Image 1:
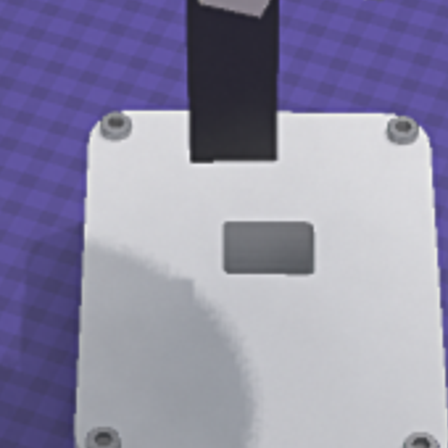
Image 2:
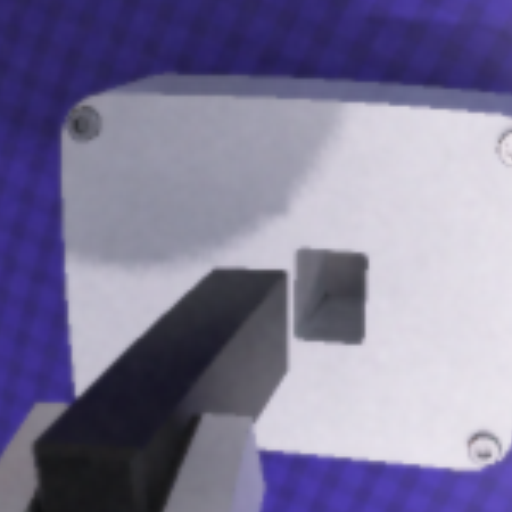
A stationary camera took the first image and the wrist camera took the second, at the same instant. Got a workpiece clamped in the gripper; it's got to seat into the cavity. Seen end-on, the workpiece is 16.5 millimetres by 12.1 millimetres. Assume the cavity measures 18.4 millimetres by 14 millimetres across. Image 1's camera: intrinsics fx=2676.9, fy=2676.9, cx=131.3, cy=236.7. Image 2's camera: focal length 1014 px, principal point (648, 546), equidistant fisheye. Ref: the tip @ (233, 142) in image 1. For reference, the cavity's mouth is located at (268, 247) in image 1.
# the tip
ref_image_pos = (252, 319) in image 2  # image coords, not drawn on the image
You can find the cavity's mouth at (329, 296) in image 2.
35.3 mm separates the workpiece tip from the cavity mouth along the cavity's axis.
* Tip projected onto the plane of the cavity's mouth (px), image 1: (229, 264)
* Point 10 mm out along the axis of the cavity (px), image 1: (270, 214)
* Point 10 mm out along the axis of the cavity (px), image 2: (317, 314)
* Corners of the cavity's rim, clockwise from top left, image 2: (295, 247), (368, 252), (364, 345), (293, 339)
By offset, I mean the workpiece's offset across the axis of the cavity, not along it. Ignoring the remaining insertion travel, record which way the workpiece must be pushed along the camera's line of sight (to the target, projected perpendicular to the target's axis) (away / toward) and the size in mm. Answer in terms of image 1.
Away, 4.8 mm
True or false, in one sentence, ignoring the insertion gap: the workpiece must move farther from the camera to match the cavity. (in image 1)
True, it must move farther from the camera.
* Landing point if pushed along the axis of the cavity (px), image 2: (307, 255)
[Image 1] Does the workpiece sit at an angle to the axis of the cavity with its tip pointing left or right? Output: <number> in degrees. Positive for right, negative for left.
2
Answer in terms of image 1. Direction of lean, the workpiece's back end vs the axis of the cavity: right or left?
Left
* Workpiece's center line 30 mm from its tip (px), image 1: (232, 25)
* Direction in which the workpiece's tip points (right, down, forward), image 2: [-0.09, -0.51, 0.86]
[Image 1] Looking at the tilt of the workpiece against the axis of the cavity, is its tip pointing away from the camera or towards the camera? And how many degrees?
Towards, 1°
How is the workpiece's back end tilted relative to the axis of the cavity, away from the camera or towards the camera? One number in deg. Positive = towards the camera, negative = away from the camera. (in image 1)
-1
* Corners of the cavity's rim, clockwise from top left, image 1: (222, 220), (313, 222), (315, 275), (222, 273)
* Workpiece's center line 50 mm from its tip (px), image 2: (136, 463)
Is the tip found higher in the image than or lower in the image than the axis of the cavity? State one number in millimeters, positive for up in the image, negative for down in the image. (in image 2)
8.5
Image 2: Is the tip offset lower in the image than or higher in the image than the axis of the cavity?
Higher
